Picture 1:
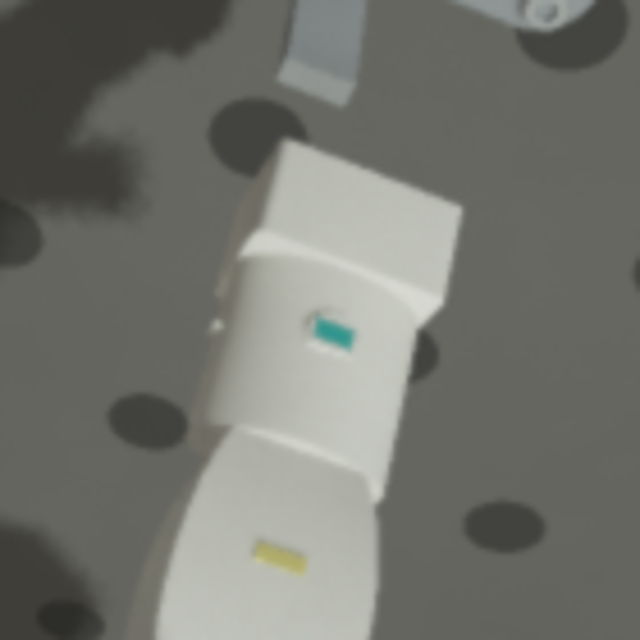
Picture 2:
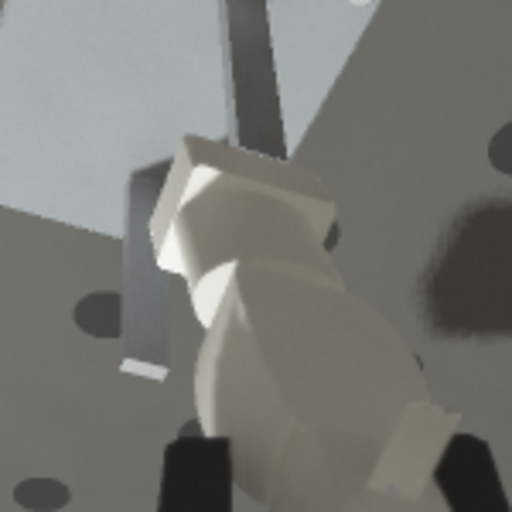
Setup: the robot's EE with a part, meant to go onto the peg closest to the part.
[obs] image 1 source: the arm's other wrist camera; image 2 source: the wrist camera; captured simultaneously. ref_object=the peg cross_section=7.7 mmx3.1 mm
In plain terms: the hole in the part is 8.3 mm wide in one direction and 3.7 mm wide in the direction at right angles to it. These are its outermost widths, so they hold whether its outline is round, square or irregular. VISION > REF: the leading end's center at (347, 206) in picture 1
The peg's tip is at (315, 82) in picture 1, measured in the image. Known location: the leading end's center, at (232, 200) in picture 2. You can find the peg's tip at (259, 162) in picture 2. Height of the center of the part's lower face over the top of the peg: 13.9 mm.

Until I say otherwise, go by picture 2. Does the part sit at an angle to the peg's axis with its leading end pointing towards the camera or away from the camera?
Away

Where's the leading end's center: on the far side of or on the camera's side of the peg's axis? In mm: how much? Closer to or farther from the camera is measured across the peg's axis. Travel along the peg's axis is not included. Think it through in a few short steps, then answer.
Picture 2: leading end at (232, 200), peg at (259, 162)
Picture 1: leading end at (347, 206), peg at (315, 82)
Let g be the gap along the axis, d the offset away from picture 2's camera, and s the offset to the right in picture 2
s ≈ -4.1 mm
In picture 2 it looks 4.5 mm out along the axis: 0.62 g + 0.78 d + 0.02 s = 4.5
In picture 1 it looks 11.5 mm out along the axis: 0.58 g - 0.8 d + 0.17 s = 11.5
Solving: g = 13.9 mm, d = -5.2 mm
Final answer: Camera's side, 5.2 mm

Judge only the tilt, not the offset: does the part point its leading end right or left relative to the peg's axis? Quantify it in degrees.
Left, 8°
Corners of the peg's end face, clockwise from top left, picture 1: (287, 57), (355, 85), (343, 107), (275, 79)
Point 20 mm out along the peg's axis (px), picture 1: (295, 205)
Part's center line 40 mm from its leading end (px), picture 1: (257, 577)
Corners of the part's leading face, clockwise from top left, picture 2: (184, 131), (319, 171), (278, 265), (146, 228)
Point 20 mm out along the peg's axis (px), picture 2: (269, 258)
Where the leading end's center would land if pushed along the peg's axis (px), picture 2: (228, 136)
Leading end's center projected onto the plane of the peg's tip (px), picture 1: (357, 122)

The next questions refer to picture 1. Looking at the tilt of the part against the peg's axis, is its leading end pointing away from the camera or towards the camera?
Towards
